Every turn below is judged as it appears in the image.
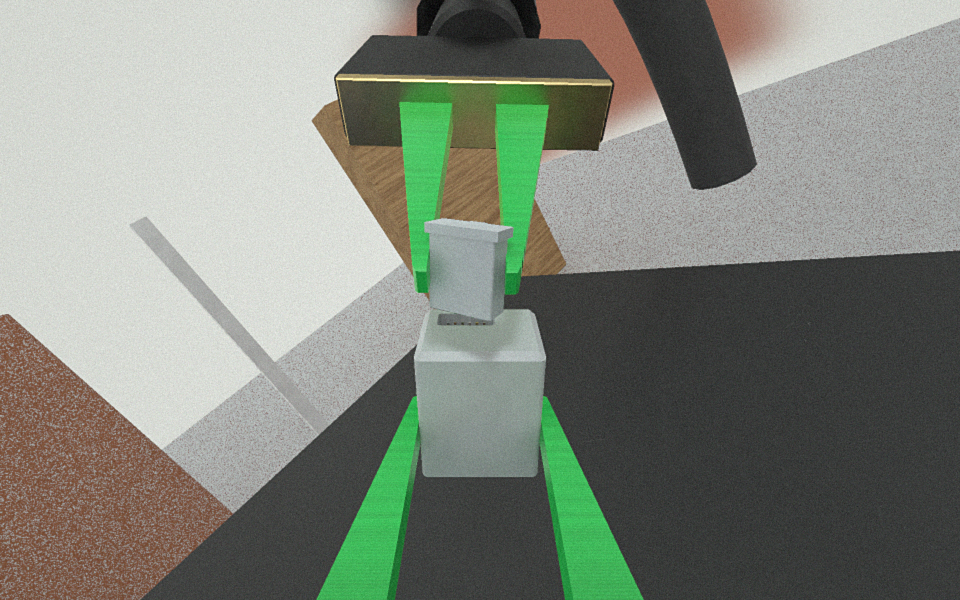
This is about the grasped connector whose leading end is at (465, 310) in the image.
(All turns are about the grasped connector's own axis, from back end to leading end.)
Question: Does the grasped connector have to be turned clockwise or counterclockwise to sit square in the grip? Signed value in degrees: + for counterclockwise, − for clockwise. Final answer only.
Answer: 28
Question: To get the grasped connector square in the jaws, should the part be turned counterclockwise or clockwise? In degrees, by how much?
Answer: counterclockwise, 28°
